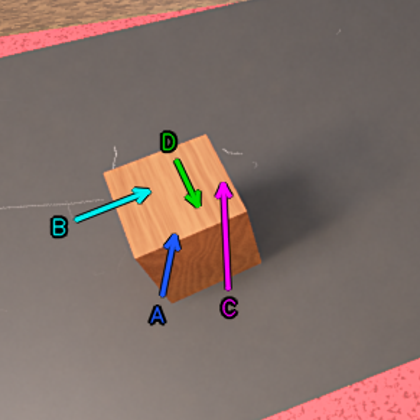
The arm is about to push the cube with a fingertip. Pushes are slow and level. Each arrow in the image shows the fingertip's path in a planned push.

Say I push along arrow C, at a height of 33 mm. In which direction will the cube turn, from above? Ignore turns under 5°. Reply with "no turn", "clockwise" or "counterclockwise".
counterclockwise
